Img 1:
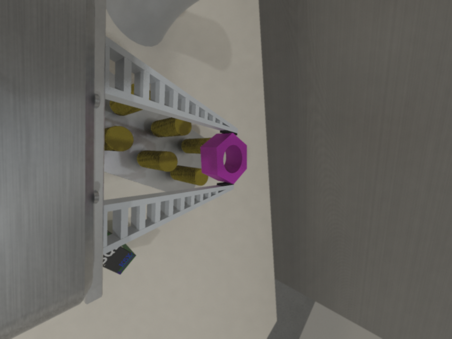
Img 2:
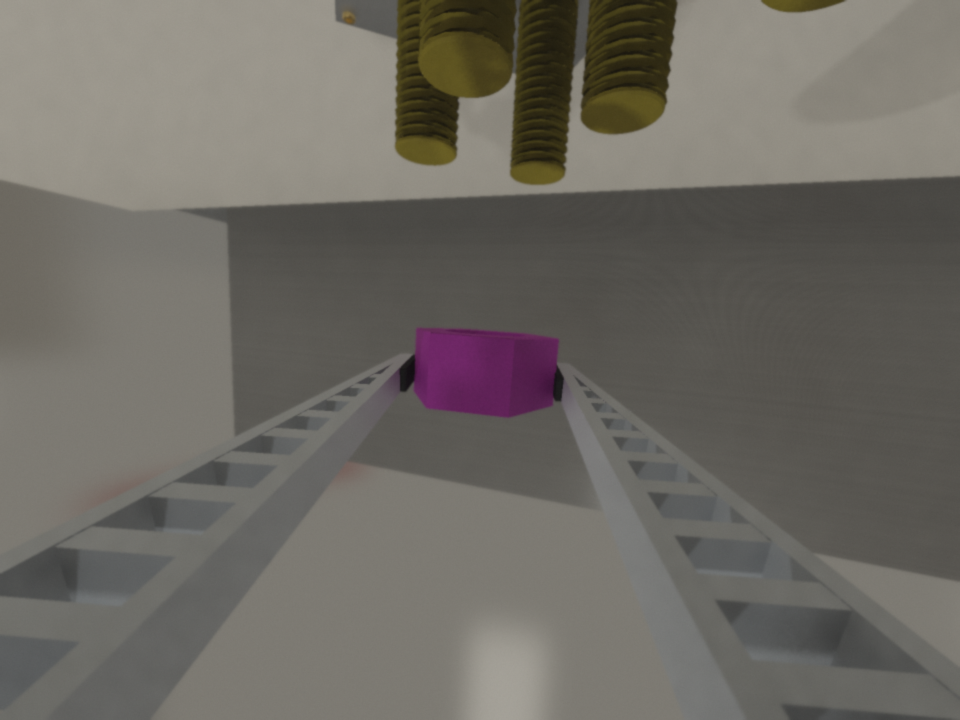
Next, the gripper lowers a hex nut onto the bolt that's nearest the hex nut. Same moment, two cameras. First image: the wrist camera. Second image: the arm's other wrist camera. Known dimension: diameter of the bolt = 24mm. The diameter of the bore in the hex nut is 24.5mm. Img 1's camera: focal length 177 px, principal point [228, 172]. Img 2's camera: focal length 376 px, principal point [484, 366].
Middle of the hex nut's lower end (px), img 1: [217, 157]
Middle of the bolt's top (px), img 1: [168, 161]
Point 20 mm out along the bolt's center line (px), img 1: [178, 162]
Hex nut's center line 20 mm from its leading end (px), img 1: [232, 159]
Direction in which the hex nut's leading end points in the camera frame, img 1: [-0.73, -0.11, 0.67]
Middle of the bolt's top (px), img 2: [465, 72]
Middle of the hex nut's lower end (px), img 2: [485, 332]
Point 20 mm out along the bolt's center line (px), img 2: [461, 158]
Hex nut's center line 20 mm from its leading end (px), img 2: [480, 396]
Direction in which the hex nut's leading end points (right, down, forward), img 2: [0.07, -0.99, -0.13]
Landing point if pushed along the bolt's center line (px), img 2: [497, 104]
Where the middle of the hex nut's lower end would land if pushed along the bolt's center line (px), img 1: [179, 155]
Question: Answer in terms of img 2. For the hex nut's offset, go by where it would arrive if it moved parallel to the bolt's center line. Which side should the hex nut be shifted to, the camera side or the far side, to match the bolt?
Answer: The camera side, 13 mm.
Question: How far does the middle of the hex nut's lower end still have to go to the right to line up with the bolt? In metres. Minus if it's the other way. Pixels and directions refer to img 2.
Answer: -0.009
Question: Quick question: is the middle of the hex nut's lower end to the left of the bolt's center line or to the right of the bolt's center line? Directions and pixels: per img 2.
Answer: Right
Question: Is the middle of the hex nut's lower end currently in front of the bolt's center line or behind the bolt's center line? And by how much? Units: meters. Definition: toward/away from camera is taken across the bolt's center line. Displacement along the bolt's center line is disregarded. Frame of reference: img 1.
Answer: Behind, 0.013 m
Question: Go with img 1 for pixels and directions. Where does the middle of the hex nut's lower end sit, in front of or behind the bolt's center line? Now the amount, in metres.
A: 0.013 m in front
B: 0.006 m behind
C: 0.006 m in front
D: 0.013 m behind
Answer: D
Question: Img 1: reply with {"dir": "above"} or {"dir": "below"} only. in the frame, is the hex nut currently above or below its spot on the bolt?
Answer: {"dir": "above"}
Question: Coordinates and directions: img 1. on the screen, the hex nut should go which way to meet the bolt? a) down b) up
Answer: a
